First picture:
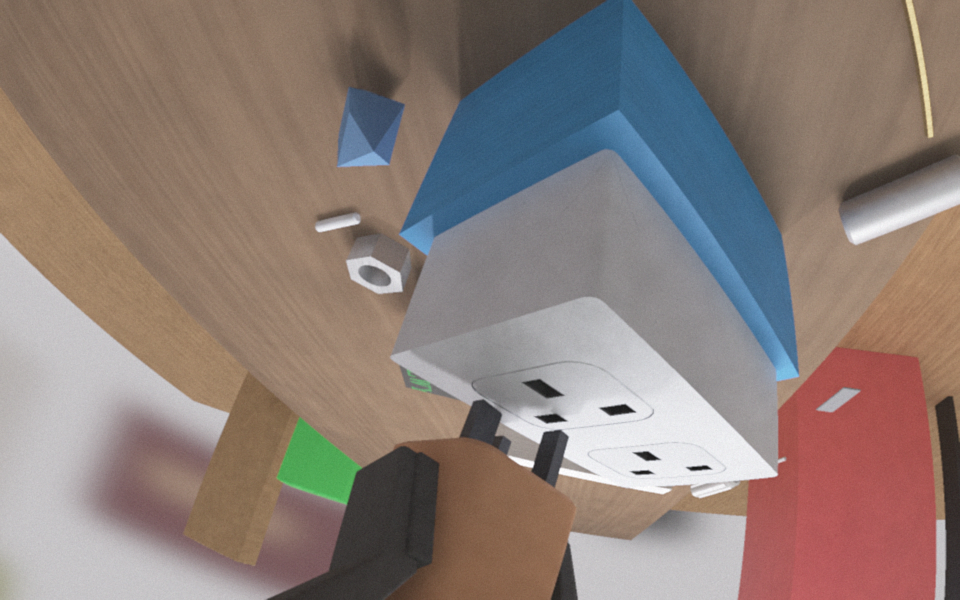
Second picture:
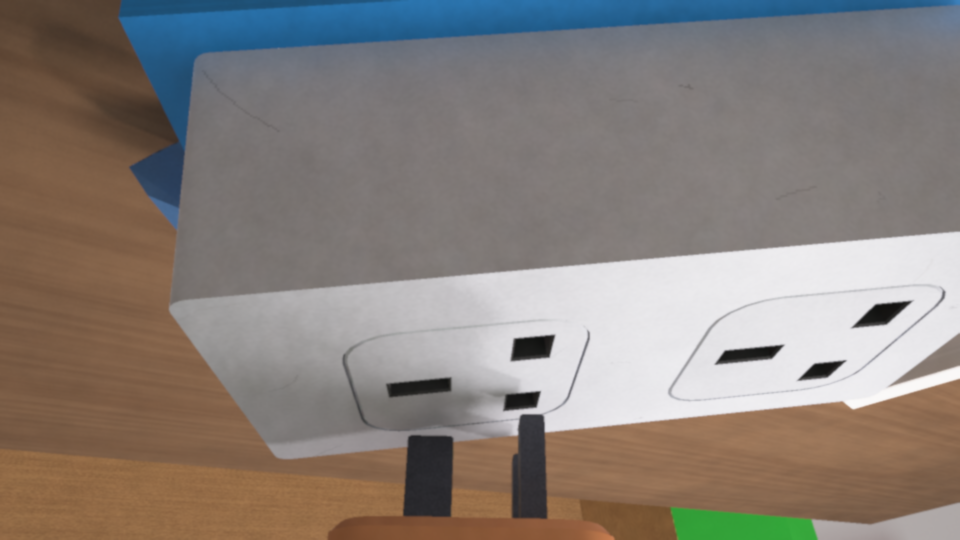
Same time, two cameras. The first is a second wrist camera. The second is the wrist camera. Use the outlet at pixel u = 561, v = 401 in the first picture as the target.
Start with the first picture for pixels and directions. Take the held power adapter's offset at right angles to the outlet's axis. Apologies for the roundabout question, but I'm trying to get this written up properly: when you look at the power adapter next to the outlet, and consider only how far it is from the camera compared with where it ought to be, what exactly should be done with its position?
Move it closer to the camera

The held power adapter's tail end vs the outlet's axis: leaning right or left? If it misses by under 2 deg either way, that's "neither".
left

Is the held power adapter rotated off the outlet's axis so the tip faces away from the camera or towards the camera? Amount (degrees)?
away, 5 deg

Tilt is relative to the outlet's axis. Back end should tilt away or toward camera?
away

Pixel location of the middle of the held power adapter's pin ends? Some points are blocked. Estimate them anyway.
(506, 419)

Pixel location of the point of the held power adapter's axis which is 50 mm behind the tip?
(444, 590)

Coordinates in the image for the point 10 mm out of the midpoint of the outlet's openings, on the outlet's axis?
(554, 437)

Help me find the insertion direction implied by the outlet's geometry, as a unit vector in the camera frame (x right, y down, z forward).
[0.23, -0.82, 0.52]

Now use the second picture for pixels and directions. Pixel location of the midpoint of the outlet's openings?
(467, 382)

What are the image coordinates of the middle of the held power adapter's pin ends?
(473, 438)

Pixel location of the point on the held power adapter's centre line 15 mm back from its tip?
(471, 525)

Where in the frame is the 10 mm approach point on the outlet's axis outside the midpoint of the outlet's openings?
(474, 444)

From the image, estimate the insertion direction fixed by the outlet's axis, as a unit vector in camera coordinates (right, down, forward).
[-0.11, -0.86, 0.50]

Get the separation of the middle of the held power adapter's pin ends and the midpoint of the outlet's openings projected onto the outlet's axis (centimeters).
0.3 cm

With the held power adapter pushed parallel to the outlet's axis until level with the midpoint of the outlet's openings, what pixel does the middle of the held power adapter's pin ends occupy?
(471, 423)

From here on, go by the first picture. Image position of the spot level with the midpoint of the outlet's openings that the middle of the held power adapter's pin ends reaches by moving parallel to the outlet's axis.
(508, 410)

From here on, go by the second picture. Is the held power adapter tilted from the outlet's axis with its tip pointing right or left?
right
